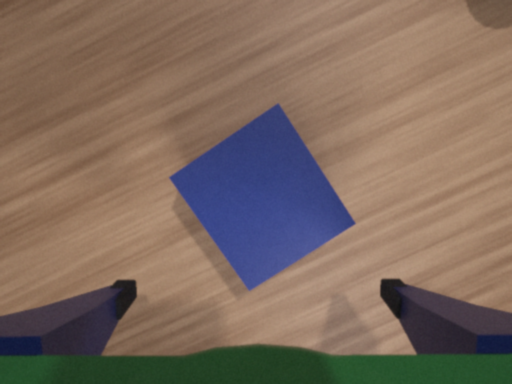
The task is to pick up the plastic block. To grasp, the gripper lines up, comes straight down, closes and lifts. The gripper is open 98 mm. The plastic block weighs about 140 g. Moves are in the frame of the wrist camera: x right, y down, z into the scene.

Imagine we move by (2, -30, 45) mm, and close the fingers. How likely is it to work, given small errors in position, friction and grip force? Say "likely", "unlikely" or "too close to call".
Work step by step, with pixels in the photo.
Open fingertips: (167, 210) and (355, 209)
Their height above the table: 11 mm
Way in: clear.
The fingers overlap it by 34 mm from their tips.
Width at the pads: 68 mm
Once gripped, the pads press on it about 10° from head-on.
Weight: about 140 g
Center of mass: (262, 192), 14 mm horizontally from the middle of where it's gripped
The pads can hold that.
Answer: likely

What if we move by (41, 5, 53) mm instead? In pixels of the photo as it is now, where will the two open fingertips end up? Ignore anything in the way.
(243, 273) and (424, 272)

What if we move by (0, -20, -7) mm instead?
(131, 240) and (385, 238)

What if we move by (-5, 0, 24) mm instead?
(141, 275) and (352, 275)

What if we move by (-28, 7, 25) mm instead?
(94, 289) and (303, 288)

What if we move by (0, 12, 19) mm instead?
(149, 304) and (366, 304)

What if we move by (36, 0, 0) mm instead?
(225, 288) and (468, 287)

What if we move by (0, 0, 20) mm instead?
(150, 277) and (365, 276)

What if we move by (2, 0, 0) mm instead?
(141, 288) and (384, 287)
